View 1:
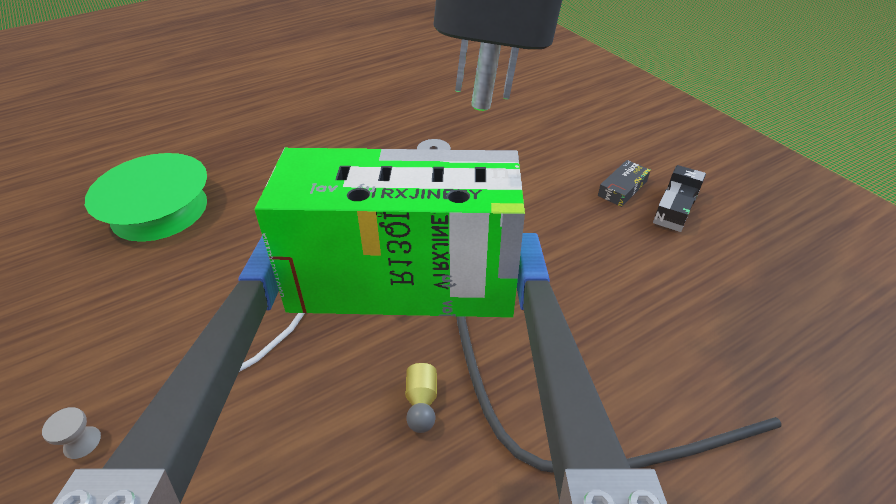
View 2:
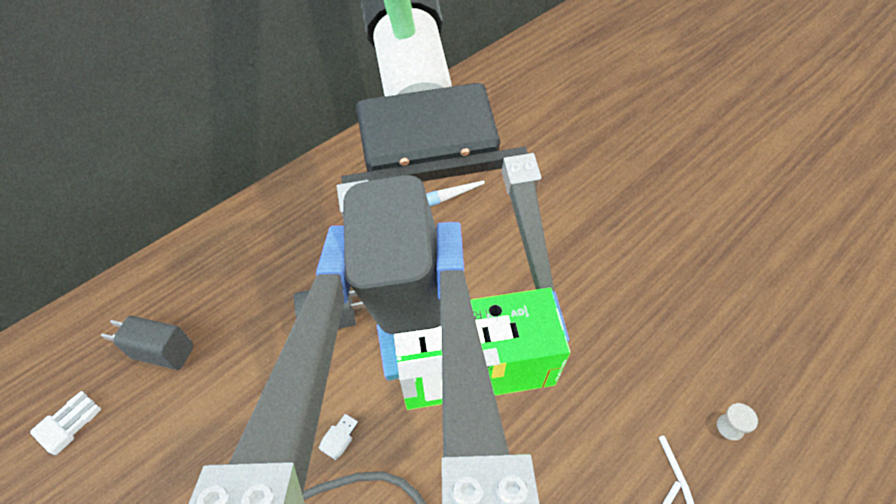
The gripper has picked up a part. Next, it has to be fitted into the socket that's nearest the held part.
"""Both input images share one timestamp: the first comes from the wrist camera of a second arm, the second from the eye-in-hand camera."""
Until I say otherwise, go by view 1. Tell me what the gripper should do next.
Swing the part's rear end 7.0 deg to the left and 4.8 deg toward the viewer, pivoting on its leading end. Twist it 3.8 deg anticlockwise, as seen from its rear end. Shift the part 5.6 mm to the left and 0.9 mm away from the viewer. Then push it straight in.
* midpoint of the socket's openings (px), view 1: (458, 184)
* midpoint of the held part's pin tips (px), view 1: (481, 99)
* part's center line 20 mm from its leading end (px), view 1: (494, 16)
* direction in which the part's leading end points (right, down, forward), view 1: [-0.12, 0.78, 0.61]
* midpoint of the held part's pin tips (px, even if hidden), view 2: (419, 303)
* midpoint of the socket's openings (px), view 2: (435, 331)
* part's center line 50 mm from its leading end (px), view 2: (393, 246)
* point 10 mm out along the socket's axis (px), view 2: (434, 322)
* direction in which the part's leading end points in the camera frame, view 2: [0.12, 0.44, 0.89]
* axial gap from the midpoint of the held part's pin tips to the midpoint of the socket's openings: 27.0 mm
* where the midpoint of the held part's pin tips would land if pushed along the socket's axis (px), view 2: (422, 331)
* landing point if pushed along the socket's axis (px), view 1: (478, 186)
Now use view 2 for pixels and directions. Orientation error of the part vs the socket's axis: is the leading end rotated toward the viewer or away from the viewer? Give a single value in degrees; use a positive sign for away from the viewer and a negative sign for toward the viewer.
5.2
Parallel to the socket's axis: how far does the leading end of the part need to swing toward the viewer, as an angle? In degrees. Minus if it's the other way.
5.2
